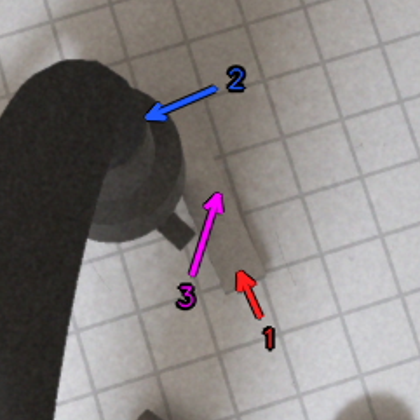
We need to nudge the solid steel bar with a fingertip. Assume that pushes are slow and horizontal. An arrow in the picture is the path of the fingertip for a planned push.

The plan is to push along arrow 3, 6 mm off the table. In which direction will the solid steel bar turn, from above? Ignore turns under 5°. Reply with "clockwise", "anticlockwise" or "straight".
anticlockwise

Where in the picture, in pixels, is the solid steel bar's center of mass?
[202, 189]

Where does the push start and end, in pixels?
From [192, 273] to [217, 195]
